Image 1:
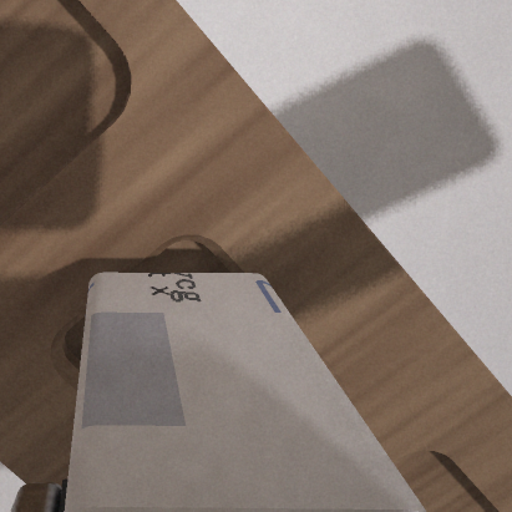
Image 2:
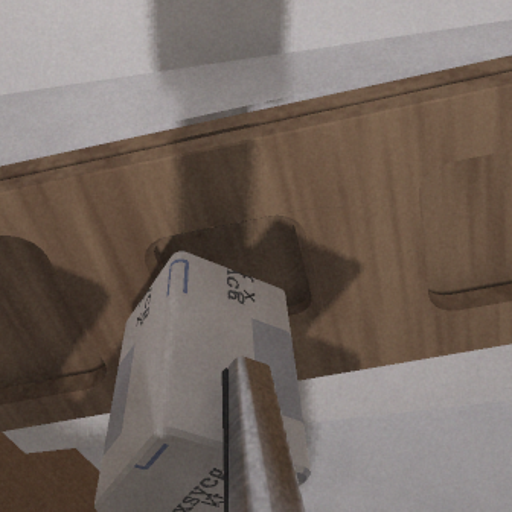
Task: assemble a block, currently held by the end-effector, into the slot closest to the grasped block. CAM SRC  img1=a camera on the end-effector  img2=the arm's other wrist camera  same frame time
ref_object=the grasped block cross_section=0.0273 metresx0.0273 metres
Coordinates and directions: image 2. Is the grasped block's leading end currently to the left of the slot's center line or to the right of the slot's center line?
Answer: Left
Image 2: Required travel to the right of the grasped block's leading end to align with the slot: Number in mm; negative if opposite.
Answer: 7
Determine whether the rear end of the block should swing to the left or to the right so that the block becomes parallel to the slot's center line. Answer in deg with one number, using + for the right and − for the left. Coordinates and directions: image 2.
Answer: 0
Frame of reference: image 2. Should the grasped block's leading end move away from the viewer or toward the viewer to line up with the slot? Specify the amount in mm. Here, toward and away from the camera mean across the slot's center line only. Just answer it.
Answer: Away, 1 mm
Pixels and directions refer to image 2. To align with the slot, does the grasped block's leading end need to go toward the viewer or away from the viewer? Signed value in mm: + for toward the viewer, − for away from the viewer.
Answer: -1
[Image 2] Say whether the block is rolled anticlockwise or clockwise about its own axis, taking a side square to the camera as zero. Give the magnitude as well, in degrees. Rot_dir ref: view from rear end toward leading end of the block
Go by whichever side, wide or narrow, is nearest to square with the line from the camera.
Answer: Clockwise, 27°
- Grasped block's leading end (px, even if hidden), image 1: [175, 349]
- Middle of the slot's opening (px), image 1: [181, 356]
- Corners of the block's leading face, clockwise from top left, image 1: [93, 274], [263, 274], [251, 419], [94, 418]
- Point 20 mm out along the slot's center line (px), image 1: [207, 464]
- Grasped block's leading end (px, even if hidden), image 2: [204, 307]
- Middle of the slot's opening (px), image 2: [236, 284]
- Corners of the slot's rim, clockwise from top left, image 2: [147, 247], [292, 218], [316, 317], [186, 341]
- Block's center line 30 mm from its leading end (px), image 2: [200, 461]
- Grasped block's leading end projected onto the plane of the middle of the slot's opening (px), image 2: [204, 280]
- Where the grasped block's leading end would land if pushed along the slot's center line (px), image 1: [169, 321]
